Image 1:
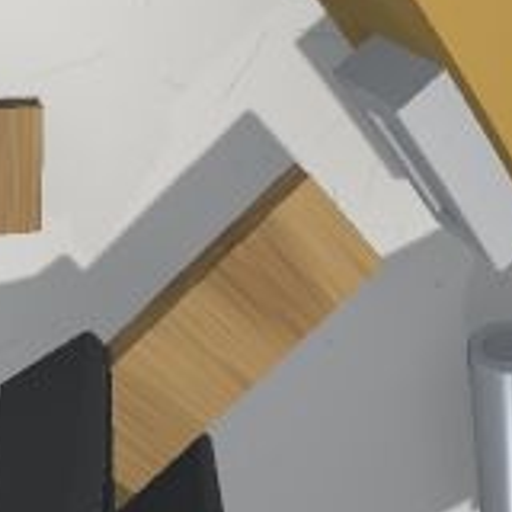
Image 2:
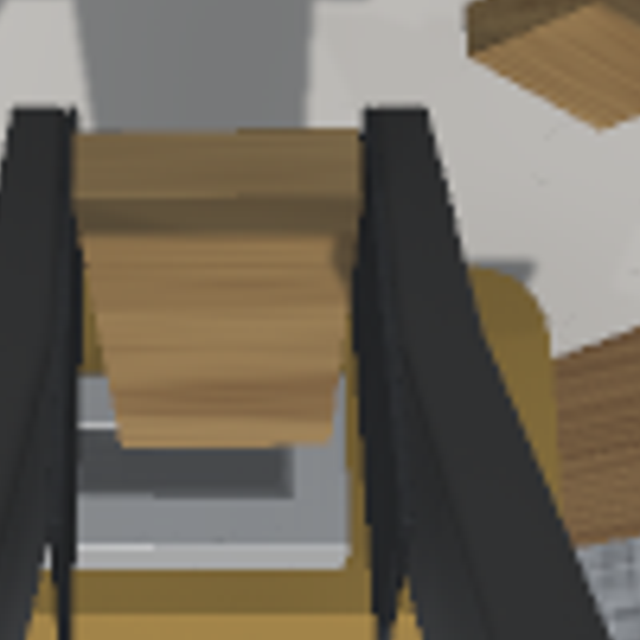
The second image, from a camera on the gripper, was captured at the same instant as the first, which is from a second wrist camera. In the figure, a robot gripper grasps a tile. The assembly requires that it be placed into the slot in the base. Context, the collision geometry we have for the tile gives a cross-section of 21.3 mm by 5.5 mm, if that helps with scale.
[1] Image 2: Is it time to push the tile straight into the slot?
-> No. Tilt the tile's back end 2.2° to the right, pivoting on its tip. Move the tile 4 mm to the left. Then slide it straight in.
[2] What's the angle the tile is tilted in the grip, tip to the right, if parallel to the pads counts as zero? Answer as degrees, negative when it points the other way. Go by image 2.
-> 2.2
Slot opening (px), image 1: (418, 173)
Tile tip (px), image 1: (341, 213)
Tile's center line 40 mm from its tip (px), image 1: (153, 391)
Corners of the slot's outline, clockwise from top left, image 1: (369, 112), (395, 129), (463, 231), (438, 211)
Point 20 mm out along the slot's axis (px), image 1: (324, 257)
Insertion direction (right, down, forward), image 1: [0.72, -0.65, -0.23]
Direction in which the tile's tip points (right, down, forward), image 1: [0.70, -0.67, -0.25]
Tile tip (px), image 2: (225, 422)
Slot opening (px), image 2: (183, 460)
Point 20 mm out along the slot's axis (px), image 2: (185, 402)
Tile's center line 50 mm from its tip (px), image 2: (219, 226)
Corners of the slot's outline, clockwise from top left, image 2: (76, 426), (290, 427), (291, 494), (75, 493)
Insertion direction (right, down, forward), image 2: [0.00, 0.42, 0.91]
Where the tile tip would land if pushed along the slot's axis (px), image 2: (221, 460)
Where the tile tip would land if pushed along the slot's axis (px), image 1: (405, 154)
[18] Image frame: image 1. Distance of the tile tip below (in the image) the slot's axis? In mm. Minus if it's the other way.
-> -3
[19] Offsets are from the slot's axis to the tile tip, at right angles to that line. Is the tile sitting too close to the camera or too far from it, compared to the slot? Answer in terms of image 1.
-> Too close
